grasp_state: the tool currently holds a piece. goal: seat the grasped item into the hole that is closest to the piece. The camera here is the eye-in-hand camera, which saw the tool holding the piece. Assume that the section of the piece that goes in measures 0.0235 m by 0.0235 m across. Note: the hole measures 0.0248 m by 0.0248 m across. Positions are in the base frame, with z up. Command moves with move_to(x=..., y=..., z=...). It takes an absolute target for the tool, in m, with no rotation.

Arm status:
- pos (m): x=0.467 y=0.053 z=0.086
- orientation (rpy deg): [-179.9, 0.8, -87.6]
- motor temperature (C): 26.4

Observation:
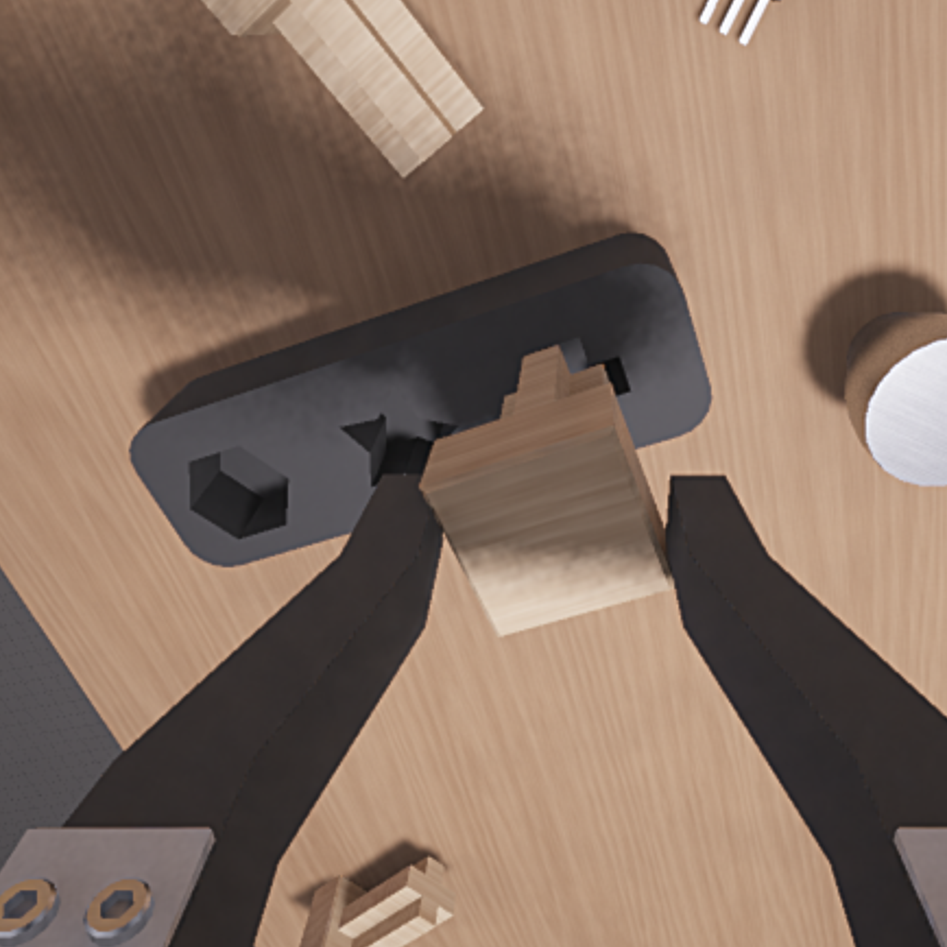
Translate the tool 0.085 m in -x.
move_to(x=0.382, y=0.053, z=0.086)
